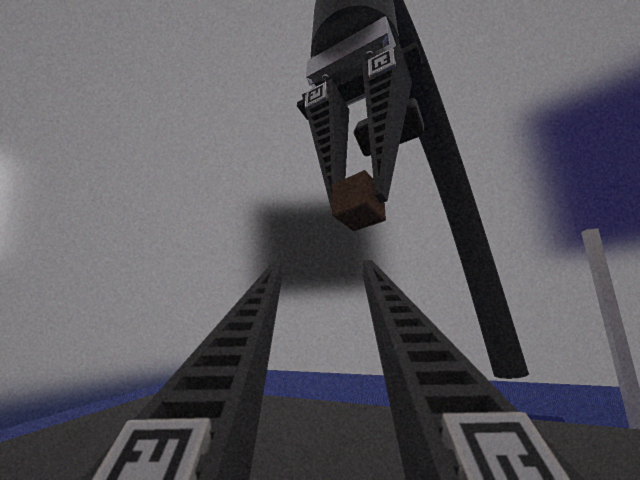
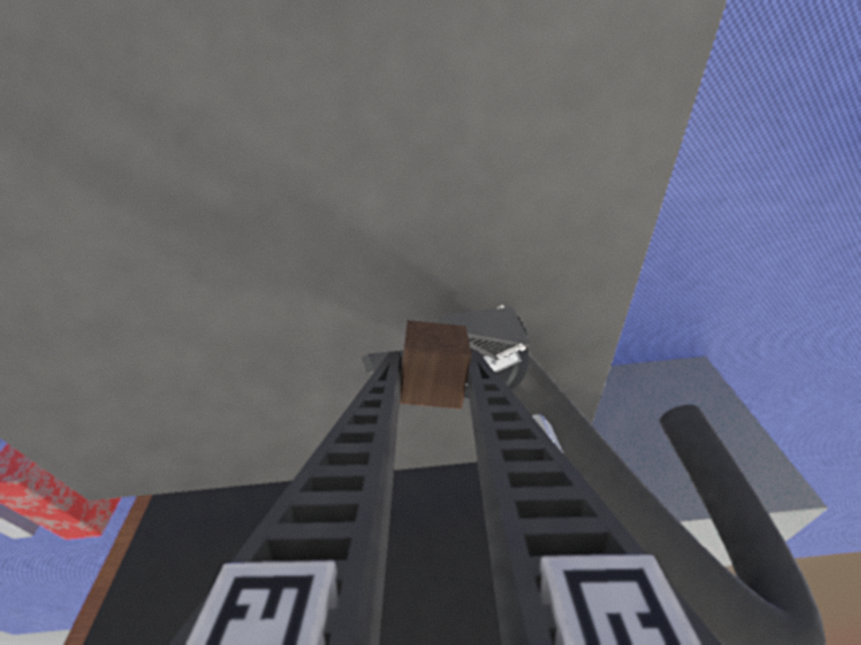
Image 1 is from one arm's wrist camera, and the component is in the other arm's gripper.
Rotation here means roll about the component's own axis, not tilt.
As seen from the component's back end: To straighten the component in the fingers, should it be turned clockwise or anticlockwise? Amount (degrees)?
Anticlockwise, 8°
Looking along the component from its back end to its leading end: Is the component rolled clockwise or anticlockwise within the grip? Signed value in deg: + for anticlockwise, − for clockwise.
-8
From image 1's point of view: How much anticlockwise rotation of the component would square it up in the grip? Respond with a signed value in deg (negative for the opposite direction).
-8
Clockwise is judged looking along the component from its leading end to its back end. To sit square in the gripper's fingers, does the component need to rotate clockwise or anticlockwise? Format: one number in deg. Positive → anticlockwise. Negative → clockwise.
-8
